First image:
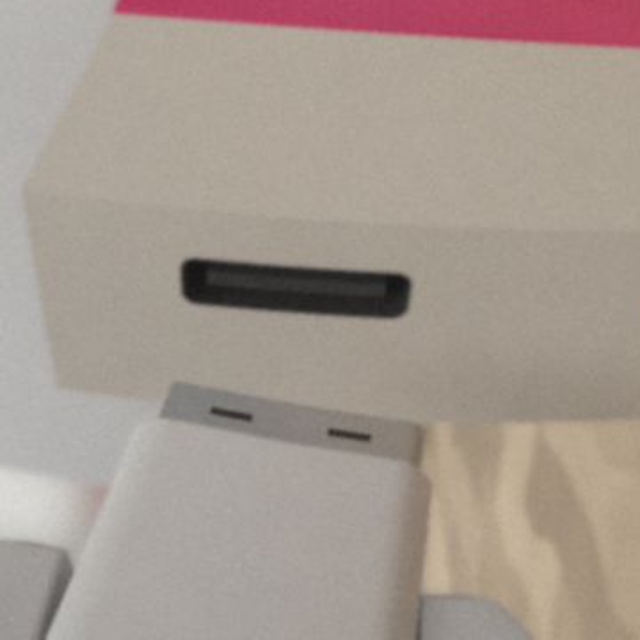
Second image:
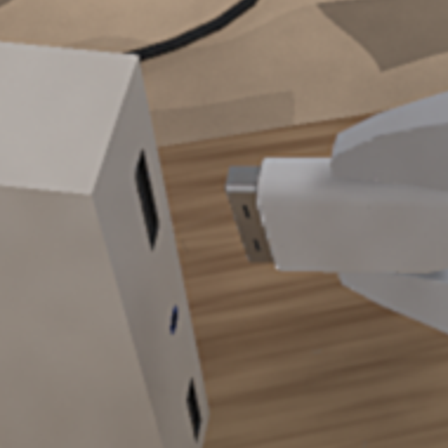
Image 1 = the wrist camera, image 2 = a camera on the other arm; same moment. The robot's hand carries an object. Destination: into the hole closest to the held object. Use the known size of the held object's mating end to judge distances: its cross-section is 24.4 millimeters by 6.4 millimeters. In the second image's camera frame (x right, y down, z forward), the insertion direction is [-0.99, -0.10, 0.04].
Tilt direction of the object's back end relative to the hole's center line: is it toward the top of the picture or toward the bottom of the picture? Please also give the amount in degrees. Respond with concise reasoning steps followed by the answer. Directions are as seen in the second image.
Leading end at (239, 215)
30 mm back along its center line: (391, 217)
If it were straight, that would be at (392, 231)
The difference has a component of 14.2 px toward the top of the picture
At about 5.16 px/mm, that's 14.2 / 5.16 = 2.8 mm
Its back end leans asin(2.8 / 30) = 5° that way, so its leading end points toward the bottom of the picture
Answer: up, 5°

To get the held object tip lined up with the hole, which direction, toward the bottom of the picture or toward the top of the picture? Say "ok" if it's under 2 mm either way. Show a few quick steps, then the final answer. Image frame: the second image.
Leading end at (239, 215), hole at (147, 201)
Gap along the axis ≈ 18.3 mm
Pushed straight in, it lands at (147, 206)
Its miss has a component of 4.9 px toward the bottom of the picture
Scale that way ≈ 5.09 px/mm
Offset = 4.9 / 5.09 = 1.0 mm
Answer: ok

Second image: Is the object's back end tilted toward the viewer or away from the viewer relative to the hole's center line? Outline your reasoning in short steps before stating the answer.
If it were straight, the object would be seen about 80° from end-on
It's seen about 75° from end-on
Its back end leans 80 - 75 = 5° toward the viewer, so its leading end points away from the viewer
Answer: toward

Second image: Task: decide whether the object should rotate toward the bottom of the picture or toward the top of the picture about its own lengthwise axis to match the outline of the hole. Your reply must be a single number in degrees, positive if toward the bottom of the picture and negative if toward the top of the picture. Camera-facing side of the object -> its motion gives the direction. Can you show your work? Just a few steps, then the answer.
Across its leading end, its midline runs from (237, 228) to (242, 203)
Matched to the hole, that would run from (237, 228) to (242, 203)
So it's rolled about 0°
Answer: 0

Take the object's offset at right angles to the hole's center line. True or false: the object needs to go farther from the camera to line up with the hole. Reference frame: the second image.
False
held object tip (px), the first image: (294, 423)
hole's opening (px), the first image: (295, 290)
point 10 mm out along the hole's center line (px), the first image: (289, 356)
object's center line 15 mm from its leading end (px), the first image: (260, 551)
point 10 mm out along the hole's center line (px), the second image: (197, 206)
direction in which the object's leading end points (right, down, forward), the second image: [-0.99, -0.01, 0.14]
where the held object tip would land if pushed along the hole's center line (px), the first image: (305, 293)

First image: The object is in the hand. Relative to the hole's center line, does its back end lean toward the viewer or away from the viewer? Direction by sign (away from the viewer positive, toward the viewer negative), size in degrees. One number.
-1

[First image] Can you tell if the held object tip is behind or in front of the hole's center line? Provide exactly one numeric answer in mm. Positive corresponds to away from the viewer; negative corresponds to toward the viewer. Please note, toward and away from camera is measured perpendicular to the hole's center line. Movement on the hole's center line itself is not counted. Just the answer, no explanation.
0.4

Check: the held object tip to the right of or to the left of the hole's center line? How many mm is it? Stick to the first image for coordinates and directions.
right, 1.1 mm

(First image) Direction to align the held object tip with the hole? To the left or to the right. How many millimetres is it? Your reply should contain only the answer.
left, 1.1 mm
